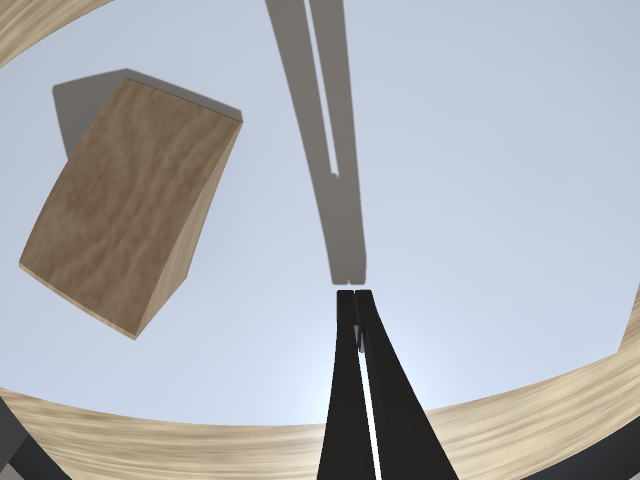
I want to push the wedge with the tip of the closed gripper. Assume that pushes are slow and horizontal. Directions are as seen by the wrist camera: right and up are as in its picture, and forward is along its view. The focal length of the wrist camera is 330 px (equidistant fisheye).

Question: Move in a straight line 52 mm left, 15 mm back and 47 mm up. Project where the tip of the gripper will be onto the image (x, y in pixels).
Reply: (198, 166)

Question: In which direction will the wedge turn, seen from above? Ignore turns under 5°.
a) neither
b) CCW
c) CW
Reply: b

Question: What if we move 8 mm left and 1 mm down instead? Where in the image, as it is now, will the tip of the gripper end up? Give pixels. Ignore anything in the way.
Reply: (332, 306)

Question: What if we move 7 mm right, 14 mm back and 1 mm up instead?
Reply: (379, 307)
